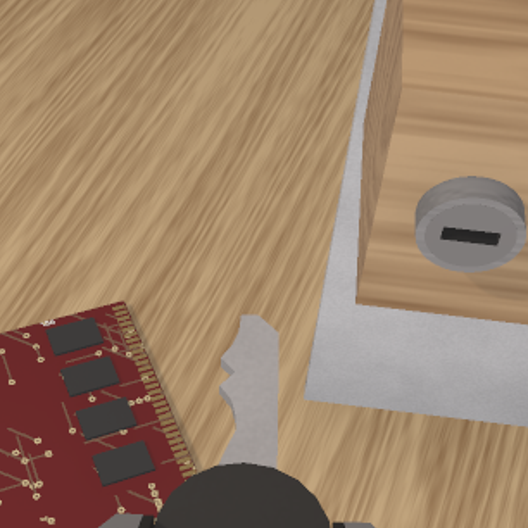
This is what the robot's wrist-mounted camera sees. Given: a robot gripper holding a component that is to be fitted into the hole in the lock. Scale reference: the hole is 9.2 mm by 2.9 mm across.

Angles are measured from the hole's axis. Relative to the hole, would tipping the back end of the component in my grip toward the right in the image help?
No
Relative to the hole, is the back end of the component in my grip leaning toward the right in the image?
Yes
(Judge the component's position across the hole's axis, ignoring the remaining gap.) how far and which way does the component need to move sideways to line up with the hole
32.6 mm right
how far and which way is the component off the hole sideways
32.6 mm left
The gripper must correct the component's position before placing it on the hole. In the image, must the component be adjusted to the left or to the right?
To the right
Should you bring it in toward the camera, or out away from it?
Out away from it
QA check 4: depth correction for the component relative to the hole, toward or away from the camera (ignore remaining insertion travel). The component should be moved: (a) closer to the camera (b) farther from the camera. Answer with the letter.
b
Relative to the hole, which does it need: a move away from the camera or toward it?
away
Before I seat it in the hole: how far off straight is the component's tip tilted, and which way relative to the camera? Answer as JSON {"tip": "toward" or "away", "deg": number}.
{"tip": "toward", "deg": 3}
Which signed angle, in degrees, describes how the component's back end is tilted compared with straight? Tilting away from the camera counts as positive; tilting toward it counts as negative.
+3°
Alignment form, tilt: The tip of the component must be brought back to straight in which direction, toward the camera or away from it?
The tip must be brought back 3° away from the camera.
